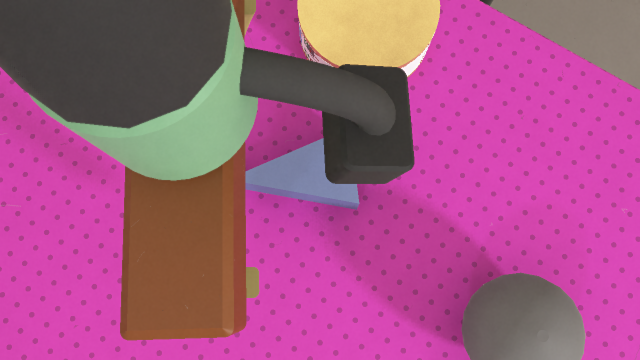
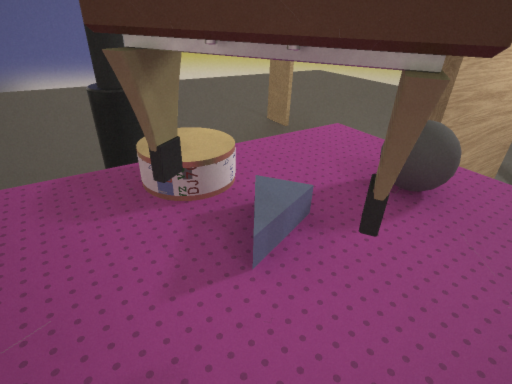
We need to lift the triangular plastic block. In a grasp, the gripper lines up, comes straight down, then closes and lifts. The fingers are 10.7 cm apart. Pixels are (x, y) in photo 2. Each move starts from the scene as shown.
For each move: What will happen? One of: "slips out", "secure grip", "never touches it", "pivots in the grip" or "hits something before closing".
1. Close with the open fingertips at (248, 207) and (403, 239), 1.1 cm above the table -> secure grip
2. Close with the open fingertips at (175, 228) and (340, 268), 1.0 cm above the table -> secure grip
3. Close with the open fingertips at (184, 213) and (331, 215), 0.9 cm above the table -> secure grip
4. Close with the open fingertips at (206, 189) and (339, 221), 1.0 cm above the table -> hits something before closing
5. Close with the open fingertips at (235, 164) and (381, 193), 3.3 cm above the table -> never touches it
